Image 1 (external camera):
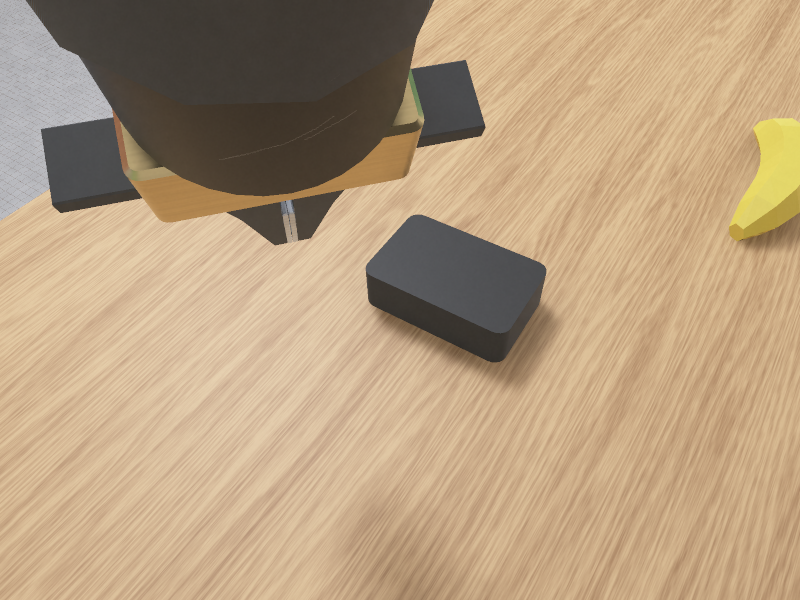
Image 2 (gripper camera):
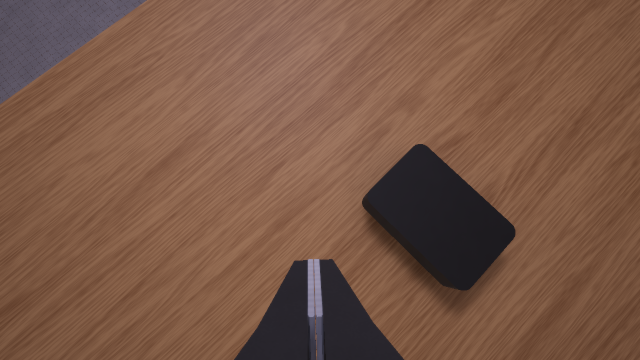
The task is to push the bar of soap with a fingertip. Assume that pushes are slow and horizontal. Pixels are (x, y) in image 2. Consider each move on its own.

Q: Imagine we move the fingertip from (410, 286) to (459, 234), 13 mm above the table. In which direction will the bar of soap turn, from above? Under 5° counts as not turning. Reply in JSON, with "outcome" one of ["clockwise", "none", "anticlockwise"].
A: {"outcome": "anticlockwise"}

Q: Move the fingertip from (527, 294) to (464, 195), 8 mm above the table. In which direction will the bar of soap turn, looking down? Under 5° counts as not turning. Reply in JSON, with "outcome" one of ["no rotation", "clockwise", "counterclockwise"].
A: {"outcome": "counterclockwise"}

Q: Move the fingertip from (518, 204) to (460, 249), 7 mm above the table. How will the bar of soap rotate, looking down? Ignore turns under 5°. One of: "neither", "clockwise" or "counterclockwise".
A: clockwise
